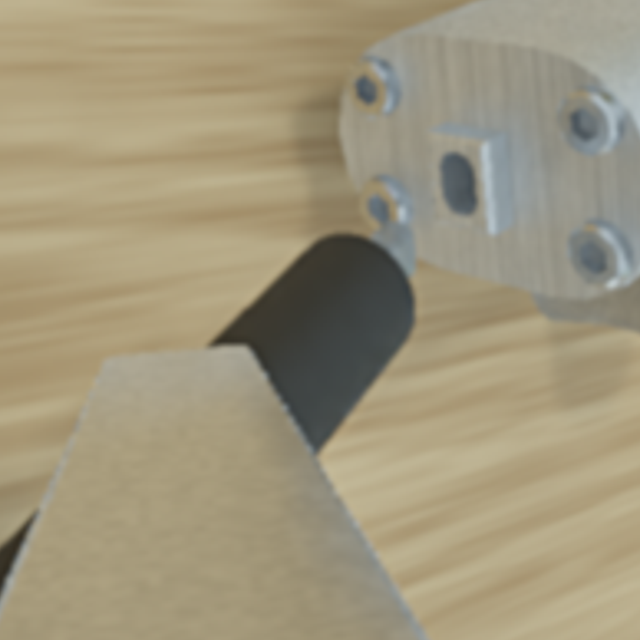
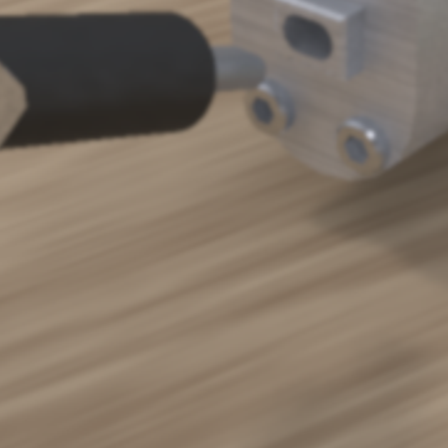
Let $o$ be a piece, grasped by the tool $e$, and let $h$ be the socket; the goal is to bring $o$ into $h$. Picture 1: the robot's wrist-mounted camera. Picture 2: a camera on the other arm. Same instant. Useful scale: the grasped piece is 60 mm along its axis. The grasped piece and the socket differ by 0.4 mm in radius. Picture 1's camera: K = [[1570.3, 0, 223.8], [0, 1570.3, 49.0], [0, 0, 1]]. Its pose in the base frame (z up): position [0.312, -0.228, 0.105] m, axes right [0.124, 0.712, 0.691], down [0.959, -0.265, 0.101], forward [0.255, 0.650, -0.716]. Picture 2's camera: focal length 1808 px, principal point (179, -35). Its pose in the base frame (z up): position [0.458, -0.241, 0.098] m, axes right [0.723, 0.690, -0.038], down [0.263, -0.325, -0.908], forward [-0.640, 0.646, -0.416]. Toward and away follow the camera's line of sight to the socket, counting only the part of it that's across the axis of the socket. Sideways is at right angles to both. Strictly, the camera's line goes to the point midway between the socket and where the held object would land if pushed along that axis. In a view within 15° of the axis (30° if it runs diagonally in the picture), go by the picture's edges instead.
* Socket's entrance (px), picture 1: (458, 184)
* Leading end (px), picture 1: (399, 247)
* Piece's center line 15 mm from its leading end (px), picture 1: (329, 324)
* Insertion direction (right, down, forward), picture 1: [0.71, -0.27, 0.65]
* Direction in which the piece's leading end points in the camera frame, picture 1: [0.44, -0.28, 0.86]
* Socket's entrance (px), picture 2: (307, 37)
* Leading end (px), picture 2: (246, 67)
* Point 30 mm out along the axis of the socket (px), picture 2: (71, 165)
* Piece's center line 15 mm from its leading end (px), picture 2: (128, 74)
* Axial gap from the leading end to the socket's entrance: 10.4 mm
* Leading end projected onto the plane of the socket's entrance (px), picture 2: (321, 26)
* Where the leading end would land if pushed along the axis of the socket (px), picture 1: (475, 205)

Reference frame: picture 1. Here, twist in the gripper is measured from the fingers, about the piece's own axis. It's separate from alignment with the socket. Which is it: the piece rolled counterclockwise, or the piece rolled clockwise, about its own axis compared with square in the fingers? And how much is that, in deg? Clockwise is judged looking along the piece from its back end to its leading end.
1° counterclockwise

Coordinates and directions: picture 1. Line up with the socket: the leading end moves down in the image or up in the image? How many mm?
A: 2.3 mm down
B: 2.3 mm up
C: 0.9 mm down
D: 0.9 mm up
B

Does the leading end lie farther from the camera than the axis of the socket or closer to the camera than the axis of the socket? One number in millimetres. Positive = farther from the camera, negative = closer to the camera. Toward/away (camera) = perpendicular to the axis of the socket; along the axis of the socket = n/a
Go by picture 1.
-0.5

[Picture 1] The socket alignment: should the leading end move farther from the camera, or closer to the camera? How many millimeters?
0.5 mm farther

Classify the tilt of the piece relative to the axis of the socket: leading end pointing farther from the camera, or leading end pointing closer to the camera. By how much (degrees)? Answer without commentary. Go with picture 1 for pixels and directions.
17° farther

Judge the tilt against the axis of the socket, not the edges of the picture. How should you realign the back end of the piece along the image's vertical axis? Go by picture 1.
Tilt it up

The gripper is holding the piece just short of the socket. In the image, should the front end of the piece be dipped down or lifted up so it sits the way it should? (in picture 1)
down

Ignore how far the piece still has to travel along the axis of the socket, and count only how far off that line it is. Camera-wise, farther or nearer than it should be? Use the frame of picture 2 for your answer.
Nearer
